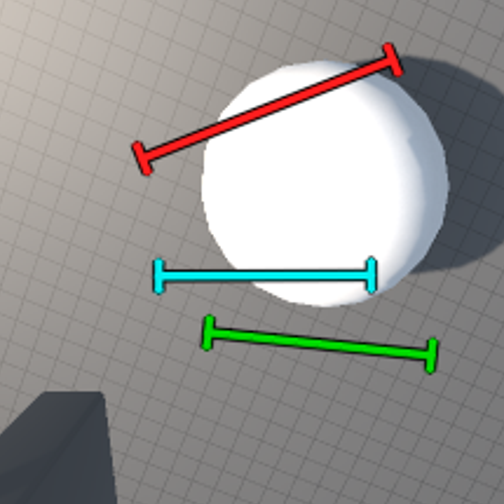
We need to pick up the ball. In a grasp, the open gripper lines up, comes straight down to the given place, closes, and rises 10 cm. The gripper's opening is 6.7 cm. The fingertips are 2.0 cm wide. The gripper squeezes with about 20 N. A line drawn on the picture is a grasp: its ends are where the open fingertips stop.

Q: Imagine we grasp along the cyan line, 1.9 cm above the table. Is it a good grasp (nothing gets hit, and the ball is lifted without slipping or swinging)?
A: No
